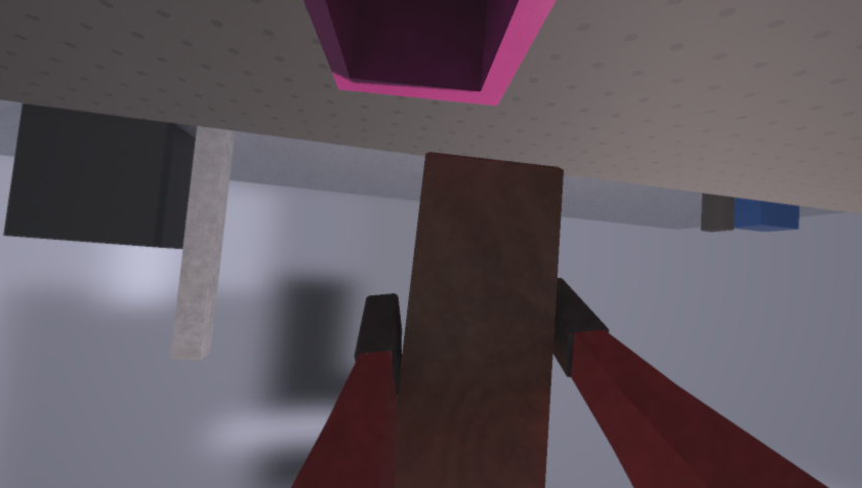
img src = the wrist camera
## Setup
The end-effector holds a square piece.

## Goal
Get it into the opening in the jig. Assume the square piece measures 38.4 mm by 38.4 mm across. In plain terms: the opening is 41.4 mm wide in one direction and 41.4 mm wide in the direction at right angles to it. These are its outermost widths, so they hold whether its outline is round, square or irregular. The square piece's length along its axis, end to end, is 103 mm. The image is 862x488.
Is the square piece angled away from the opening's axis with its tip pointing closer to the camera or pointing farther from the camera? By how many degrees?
5 degrees farther
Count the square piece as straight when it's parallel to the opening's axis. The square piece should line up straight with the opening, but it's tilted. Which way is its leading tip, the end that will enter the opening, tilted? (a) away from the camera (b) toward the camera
a
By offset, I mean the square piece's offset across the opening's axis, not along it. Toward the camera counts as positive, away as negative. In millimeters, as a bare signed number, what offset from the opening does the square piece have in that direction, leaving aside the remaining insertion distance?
-27.5
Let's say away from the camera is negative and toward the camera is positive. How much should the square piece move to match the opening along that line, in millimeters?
+27.5 mm
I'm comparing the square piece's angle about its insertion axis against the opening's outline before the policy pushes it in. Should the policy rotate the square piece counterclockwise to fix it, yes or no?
No.
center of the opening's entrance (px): (417, 45)
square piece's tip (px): (482, 180)
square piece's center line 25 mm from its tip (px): (475, 255)
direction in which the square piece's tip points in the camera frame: [0.11, -0.98, 0.14]
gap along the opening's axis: 27.1 mm
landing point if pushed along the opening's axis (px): (488, 99)
